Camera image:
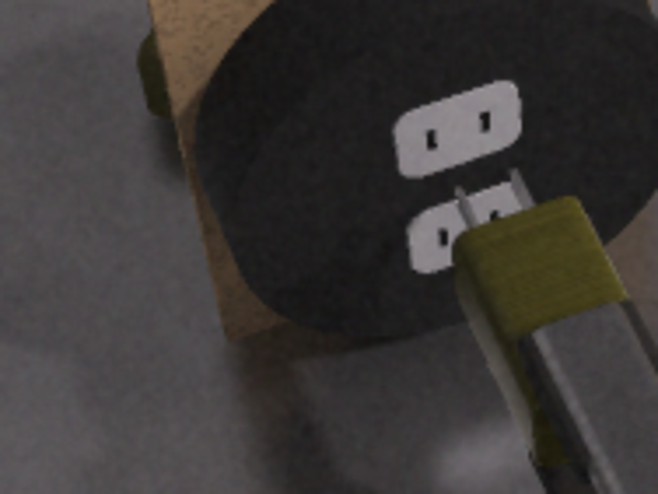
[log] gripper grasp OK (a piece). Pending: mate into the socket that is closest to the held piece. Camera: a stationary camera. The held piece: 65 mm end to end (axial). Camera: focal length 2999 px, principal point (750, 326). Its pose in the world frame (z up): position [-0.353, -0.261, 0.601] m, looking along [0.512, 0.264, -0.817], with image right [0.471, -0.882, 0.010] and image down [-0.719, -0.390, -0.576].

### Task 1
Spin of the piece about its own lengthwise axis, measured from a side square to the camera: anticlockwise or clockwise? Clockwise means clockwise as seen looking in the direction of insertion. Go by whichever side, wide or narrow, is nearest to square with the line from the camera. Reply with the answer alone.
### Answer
Clockwise
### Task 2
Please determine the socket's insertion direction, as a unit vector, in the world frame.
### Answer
[0.61, 0.79, 0.00]
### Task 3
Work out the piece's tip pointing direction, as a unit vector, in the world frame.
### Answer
[0.61, 0.79, 0.00]
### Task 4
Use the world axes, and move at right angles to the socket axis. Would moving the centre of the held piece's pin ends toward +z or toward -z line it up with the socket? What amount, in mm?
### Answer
+z, 0.3 mm
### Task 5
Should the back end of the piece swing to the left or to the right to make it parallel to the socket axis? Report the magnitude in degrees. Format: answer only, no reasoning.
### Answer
0 deg
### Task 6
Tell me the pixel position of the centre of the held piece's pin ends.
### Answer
(485, 186)
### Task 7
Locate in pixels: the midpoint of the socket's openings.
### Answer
(458, 130)
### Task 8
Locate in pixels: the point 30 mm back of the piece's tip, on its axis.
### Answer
(537, 288)
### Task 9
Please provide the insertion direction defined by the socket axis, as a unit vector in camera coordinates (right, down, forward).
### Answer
[-0.41, -0.75, 0.52]
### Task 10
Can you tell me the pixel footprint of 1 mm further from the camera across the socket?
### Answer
2.8
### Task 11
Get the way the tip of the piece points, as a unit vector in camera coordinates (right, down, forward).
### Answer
[-0.41, -0.75, 0.52]
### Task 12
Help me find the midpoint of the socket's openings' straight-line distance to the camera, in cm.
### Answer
66.6 cm
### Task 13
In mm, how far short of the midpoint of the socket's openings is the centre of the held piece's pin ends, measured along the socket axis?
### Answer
16.7 mm
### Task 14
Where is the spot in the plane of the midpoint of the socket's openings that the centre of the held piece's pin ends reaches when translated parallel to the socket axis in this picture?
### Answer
(458, 131)
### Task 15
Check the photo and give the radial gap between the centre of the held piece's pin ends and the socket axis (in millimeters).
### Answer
0.3 mm
